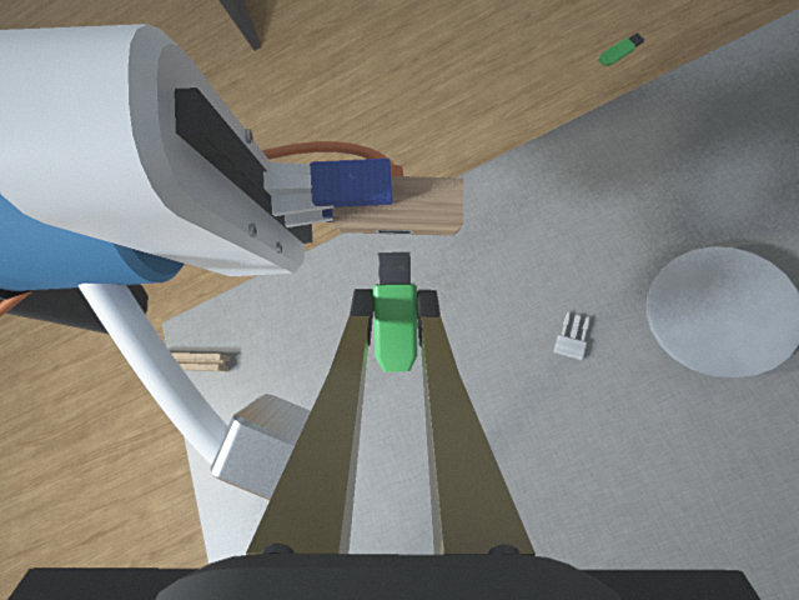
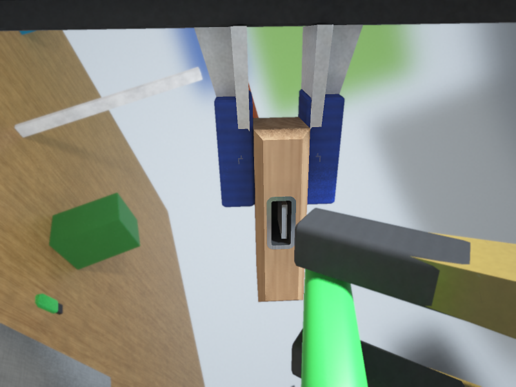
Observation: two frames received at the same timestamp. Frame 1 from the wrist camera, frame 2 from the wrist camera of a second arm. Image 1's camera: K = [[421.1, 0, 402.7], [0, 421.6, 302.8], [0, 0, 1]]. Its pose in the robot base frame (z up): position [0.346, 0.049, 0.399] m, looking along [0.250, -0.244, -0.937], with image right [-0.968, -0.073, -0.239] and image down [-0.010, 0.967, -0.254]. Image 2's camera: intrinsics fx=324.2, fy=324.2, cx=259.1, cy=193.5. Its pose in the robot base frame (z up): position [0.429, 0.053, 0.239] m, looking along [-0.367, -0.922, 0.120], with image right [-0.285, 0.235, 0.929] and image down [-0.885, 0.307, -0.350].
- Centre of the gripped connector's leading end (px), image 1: x=394, y=252
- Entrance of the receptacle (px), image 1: x=394, y=231
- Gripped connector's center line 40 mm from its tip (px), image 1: x=396, y=356
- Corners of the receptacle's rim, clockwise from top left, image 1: x=378, y=230, x=410, y=230, x=410, y=233, x=378, y=232
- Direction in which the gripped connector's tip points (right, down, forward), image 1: [-0.02, -0.99, -0.14]
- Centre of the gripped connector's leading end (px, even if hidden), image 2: x=321, y=241
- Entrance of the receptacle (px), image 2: x=281, y=223
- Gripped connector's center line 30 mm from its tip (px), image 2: x=327, y=356
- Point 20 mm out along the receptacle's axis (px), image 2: x=291, y=270
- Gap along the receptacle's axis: 0.94 cm
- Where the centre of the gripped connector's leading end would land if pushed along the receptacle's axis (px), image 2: x=313, y=222
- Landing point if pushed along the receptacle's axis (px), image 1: x=394, y=227

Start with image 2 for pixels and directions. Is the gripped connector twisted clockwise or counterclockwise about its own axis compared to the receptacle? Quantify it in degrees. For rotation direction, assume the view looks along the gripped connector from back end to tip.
0 degrees

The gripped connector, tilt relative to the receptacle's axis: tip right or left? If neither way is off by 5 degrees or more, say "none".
Right

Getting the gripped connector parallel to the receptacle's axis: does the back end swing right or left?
Right

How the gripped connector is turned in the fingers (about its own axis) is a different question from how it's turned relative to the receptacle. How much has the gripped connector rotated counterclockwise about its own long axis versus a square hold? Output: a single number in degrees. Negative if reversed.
0
